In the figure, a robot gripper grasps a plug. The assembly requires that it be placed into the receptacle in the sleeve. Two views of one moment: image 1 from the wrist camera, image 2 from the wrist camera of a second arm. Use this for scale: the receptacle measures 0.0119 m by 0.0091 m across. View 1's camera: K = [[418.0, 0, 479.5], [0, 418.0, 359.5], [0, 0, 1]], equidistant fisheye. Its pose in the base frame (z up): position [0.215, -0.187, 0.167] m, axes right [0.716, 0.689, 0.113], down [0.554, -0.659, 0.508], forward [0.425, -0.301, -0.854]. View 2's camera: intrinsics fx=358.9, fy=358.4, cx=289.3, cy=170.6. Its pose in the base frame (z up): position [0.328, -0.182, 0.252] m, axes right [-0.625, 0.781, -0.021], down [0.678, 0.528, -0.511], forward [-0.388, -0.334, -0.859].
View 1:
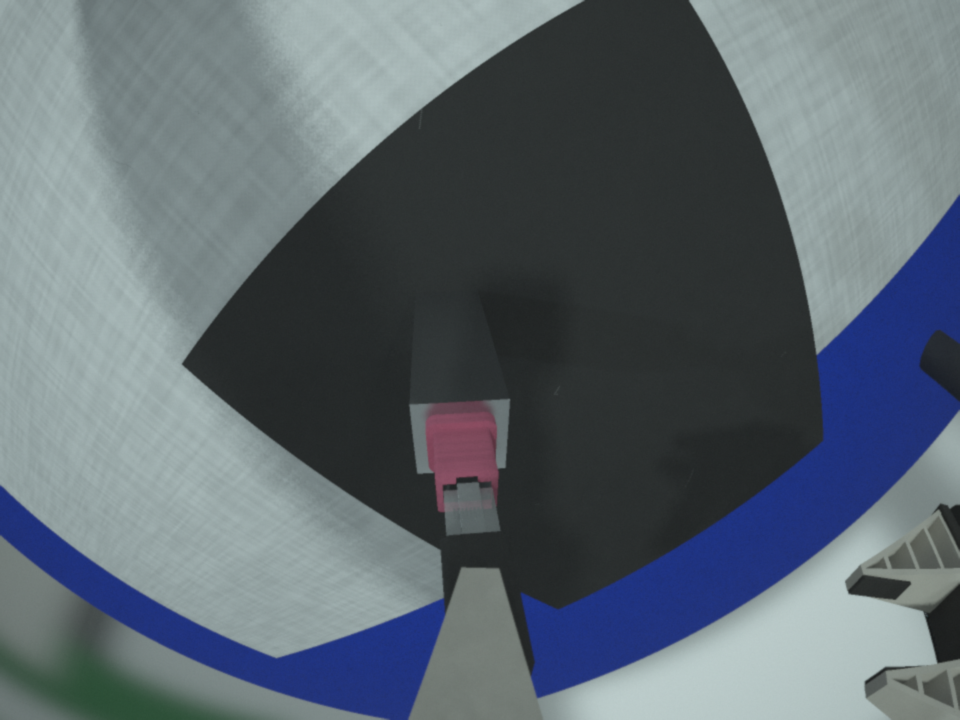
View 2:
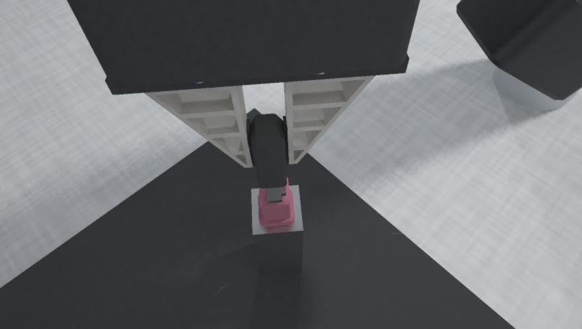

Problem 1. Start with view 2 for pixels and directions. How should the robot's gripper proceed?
It's lined up and straight, so guide it straight in.
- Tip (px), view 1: (467, 497)
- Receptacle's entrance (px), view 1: (467, 492)
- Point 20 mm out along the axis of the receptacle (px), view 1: (475, 560)
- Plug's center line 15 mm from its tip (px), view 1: (474, 548)
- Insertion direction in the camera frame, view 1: [-0.11, -0.51, 0.85]
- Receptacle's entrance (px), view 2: (274, 191)
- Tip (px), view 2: (274, 189)
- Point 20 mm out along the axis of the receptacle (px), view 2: (271, 170)
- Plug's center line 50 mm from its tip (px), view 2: (266, 124)
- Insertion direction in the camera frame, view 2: [0.02, 0.51, 0.86]
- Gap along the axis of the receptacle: 2 mm
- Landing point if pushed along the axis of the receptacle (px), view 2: (274, 191)
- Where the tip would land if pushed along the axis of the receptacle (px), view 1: (467, 492)
